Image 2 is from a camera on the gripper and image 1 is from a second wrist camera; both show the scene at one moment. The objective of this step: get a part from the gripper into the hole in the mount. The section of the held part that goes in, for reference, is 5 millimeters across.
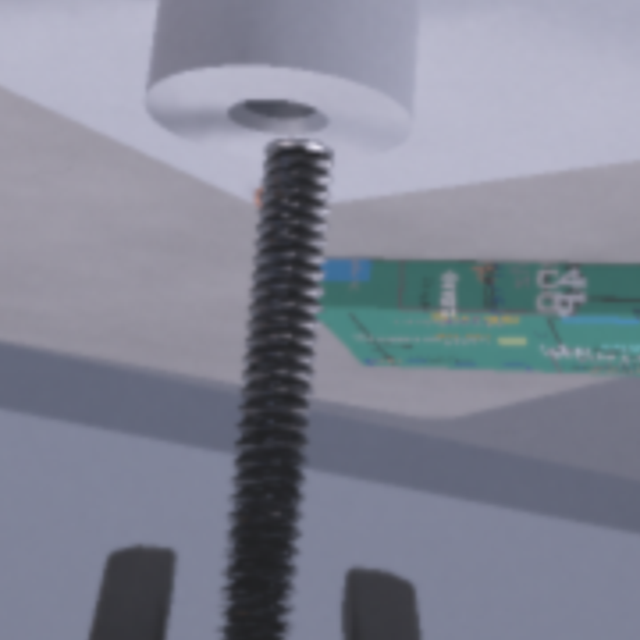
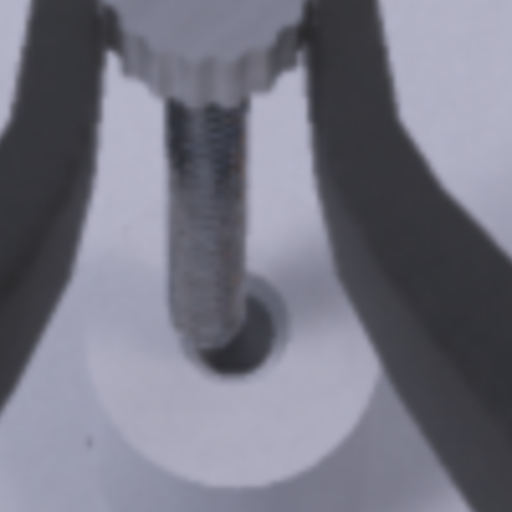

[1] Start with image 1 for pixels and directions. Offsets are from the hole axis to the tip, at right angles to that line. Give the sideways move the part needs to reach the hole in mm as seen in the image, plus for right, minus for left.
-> -2 mm

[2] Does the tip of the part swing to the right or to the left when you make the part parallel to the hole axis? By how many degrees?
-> 0°

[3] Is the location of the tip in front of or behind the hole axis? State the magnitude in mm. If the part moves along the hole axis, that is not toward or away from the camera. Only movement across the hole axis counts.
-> 0 mm
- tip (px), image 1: [299, 148]
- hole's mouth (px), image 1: [278, 117]
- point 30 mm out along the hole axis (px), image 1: [232, 574]
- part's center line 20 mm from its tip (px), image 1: [271, 446]
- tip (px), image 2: [206, 309]
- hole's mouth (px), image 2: [233, 326]
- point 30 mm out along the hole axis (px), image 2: [237, 57]
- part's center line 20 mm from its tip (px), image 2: [206, 134]
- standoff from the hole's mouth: 2 mm
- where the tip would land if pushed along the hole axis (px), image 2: [206, 325]
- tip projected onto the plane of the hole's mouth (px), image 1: [302, 120]
